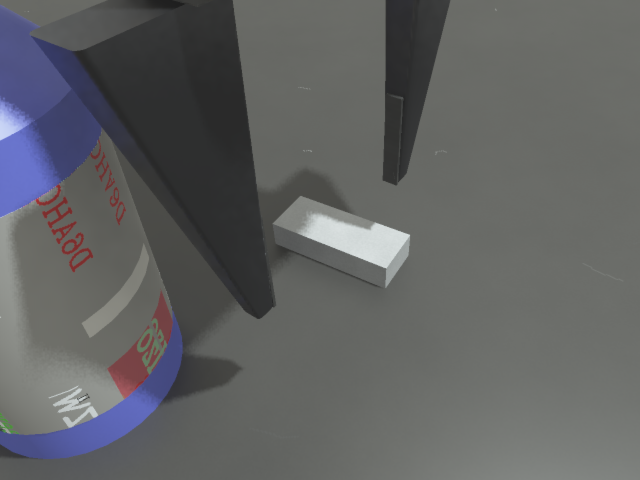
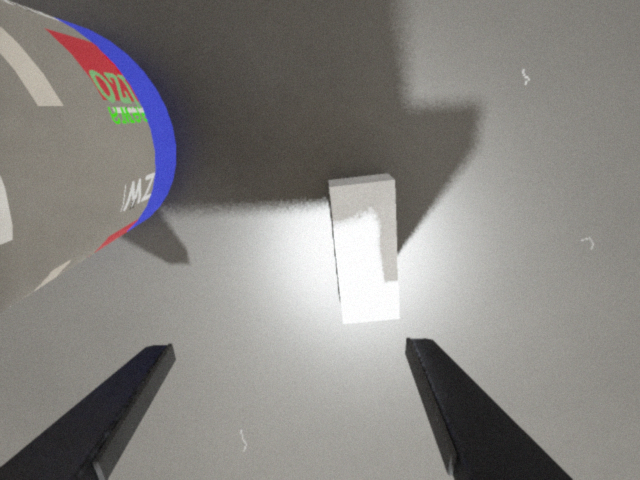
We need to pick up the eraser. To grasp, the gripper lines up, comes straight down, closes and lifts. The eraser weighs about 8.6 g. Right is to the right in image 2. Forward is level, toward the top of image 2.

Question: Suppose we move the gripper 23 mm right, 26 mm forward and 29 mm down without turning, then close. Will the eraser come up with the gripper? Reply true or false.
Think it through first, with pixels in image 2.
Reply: Open fingertips: (264, 230) and (459, 225)
Their height above the table: 6 mm
Way in: clear.
The fingers overlap it by 5 mm from their tips.
Width at the pads: 19 mm
Once gripped, the pads press on it about 5° from head-on.
Weight: about 8.6 g
Center of mass: (364, 251), 9 mm horizontally from the middle of where it's gripped
The pads can hold that.
Answer: true

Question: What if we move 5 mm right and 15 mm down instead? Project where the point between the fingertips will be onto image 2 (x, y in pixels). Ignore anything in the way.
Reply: (307, 317)
